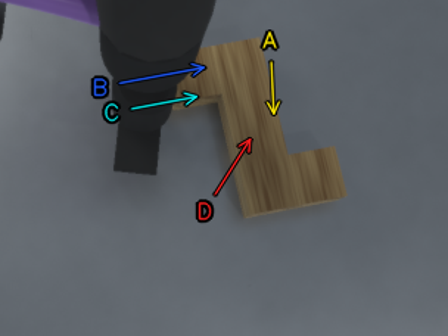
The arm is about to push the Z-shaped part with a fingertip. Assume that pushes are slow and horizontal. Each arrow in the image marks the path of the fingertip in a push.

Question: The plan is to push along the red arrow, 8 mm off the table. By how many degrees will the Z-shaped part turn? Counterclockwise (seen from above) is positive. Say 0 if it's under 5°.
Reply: 12
